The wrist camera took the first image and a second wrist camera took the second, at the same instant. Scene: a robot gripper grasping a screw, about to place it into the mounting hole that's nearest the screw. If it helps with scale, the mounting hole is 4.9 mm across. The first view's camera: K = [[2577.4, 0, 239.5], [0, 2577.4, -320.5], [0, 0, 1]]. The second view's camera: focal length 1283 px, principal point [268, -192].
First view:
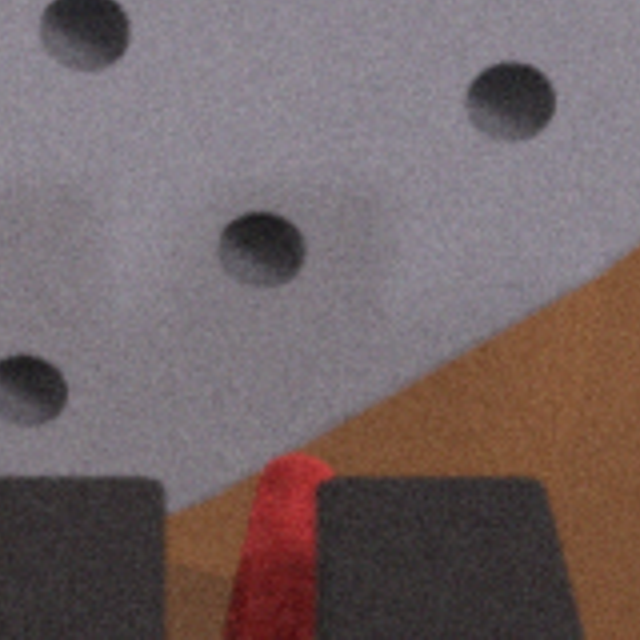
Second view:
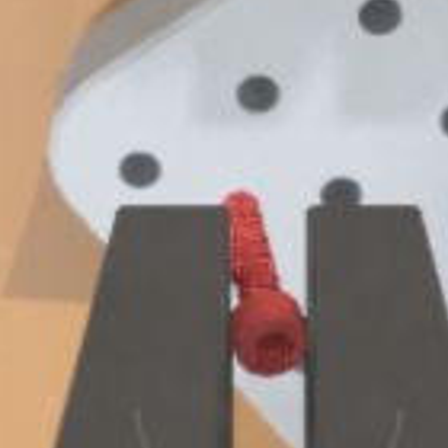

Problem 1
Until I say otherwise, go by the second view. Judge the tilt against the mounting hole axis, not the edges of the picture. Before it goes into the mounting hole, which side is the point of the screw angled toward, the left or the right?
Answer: It's angled toward the left.

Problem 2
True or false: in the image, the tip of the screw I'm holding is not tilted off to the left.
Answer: False

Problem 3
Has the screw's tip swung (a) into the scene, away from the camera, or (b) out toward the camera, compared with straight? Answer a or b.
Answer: a

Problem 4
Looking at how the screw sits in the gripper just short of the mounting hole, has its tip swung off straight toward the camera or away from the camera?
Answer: Its tip has swung 2° away from the camera.

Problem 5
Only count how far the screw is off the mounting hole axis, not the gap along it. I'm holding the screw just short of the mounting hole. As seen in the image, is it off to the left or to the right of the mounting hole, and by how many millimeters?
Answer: To the left, 2.3 mm
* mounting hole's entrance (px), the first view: [261, 250]
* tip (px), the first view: [299, 486]
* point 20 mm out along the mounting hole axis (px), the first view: [250, 480]
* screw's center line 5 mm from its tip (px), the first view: [284, 557]
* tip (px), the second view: [239, 207]
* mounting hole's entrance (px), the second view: [258, 94]
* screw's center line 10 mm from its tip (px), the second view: [254, 273]
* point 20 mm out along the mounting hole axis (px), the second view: [263, 205]
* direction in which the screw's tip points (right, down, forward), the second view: [-0.16, -0.28, 0.95]
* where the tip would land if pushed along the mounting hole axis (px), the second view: [236, 94]
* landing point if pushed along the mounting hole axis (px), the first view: [304, 251]

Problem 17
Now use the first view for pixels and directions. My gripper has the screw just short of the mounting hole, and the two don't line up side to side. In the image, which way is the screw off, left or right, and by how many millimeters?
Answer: Right, 2.3 mm

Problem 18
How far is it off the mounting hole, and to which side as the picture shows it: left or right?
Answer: 2.3 mm to the right
